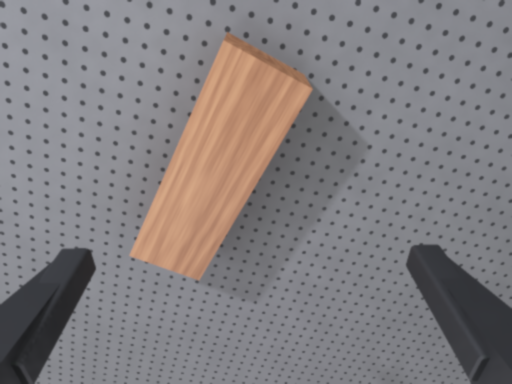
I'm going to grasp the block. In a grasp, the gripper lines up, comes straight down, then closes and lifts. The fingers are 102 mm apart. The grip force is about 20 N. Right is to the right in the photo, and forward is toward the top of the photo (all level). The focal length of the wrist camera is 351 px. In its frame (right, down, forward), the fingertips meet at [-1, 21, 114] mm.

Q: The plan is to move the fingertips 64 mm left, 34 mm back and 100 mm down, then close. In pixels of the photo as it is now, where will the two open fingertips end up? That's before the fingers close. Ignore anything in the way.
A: [65, 193] and [230, 191]

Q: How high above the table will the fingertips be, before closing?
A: 14 mm

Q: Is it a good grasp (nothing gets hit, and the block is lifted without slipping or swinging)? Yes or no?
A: No

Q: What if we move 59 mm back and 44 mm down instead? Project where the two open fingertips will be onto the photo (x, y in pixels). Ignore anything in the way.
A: [153, 288] and [350, 286]

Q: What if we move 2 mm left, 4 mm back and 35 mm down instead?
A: [124, 209] and [369, 207]
